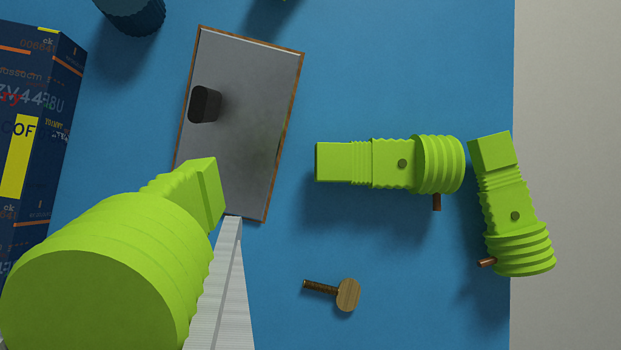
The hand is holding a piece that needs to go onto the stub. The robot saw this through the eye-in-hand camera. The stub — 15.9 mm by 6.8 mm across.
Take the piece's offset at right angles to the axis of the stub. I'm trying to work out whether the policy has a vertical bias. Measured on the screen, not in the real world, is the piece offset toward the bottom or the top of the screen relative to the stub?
Bottom
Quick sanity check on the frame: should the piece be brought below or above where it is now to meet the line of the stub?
Above
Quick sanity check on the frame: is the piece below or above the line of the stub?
Below
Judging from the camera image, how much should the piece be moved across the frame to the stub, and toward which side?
8.2 mm toward the left
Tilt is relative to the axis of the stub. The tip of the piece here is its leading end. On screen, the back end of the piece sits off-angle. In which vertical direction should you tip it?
Up
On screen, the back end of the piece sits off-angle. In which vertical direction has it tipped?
Down
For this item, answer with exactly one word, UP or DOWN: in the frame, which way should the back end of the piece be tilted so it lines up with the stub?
UP
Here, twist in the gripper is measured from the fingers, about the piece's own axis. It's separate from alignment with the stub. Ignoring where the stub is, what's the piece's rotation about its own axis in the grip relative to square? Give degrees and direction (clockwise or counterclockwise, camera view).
12° counterclockwise
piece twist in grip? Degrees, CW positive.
-12°
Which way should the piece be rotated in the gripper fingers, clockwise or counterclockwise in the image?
Clockwise
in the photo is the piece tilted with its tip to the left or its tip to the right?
right
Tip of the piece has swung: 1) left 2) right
2
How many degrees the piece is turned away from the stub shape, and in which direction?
21° counterclockwise
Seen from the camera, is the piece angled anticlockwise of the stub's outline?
Yes
